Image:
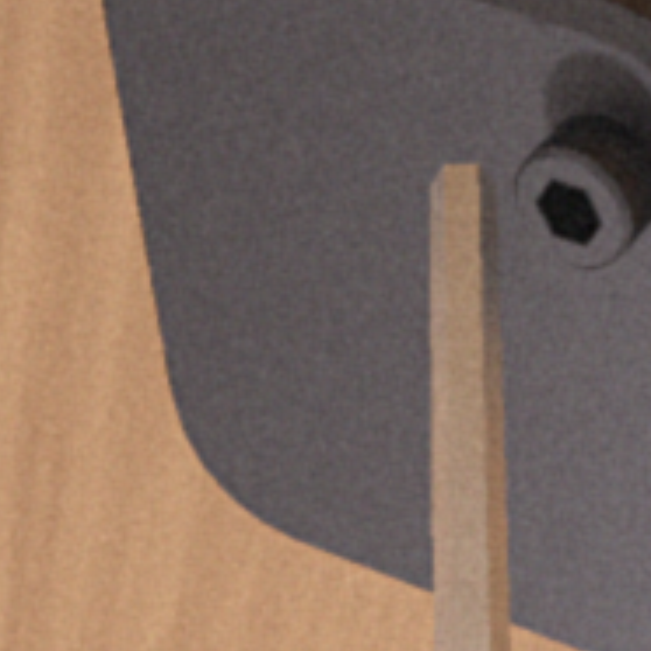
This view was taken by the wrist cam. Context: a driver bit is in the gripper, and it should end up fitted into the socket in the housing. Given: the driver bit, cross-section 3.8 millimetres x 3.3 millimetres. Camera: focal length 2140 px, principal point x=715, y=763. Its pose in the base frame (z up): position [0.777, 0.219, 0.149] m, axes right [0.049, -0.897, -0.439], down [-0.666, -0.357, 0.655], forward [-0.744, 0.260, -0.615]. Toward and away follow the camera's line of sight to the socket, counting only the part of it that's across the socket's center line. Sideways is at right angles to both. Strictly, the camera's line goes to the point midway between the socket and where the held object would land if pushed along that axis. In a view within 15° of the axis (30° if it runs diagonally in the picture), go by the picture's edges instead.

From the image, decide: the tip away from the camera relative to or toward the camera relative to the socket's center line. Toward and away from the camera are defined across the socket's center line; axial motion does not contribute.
away

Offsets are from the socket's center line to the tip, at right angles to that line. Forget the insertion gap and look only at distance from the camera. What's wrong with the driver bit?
Too far from the camera.

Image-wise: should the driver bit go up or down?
Down

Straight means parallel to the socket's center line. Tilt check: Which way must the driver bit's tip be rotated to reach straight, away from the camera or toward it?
The tip must be rotated 9° toward the camera.

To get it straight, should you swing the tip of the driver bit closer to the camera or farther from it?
closer

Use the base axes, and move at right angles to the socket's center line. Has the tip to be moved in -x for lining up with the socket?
yes

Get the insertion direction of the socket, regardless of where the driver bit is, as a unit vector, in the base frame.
[0.00, 0.00, -1.00]

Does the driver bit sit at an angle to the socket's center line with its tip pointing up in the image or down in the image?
up

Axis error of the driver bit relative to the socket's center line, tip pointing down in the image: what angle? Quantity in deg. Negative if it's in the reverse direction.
-32

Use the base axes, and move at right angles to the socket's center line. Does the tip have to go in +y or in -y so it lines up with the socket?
-y

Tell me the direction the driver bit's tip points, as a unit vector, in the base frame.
[0.22, 0.50, -0.84]

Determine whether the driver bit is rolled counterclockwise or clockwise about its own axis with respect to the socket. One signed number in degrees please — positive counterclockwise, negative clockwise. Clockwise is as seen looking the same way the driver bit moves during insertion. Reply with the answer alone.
-1
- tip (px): x=463, y=182
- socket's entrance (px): x=568, y=213
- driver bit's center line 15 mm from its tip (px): x=467, y=390
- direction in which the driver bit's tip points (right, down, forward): [-0.07, -0.87, 0.48]
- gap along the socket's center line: 4 mm
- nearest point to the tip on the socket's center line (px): x=537, y=245
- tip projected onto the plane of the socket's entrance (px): x=496, y=150
